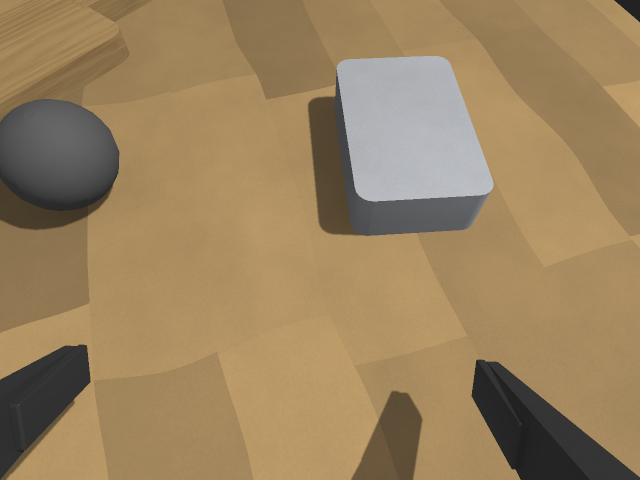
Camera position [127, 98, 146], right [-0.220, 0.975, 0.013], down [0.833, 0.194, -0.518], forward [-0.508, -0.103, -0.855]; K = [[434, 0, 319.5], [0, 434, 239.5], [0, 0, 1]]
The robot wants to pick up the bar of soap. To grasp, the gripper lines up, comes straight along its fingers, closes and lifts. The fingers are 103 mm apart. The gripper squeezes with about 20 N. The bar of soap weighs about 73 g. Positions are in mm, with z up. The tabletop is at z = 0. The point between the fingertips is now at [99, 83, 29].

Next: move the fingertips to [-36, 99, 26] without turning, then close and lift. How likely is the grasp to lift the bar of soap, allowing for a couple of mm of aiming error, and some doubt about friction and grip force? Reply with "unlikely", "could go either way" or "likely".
could go either way
